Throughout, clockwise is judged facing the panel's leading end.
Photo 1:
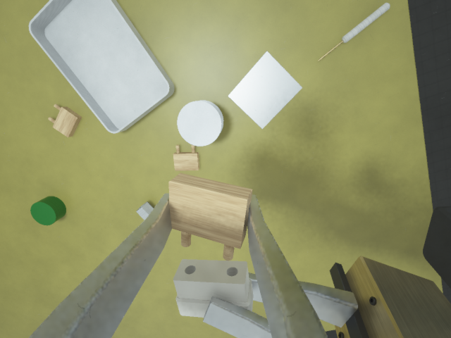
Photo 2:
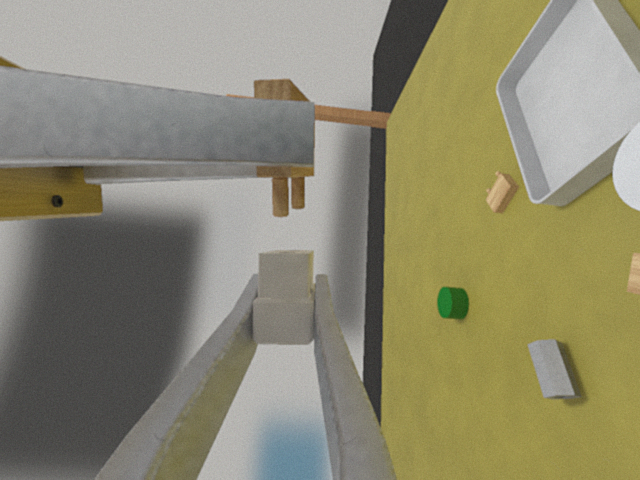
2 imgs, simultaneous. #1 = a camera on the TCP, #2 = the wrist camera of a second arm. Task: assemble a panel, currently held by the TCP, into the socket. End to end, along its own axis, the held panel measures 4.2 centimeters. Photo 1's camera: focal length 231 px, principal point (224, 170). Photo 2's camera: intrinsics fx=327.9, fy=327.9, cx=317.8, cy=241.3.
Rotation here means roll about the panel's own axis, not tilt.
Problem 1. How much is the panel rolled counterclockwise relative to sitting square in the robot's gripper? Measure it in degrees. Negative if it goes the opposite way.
+16
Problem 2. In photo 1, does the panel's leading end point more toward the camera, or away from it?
Away
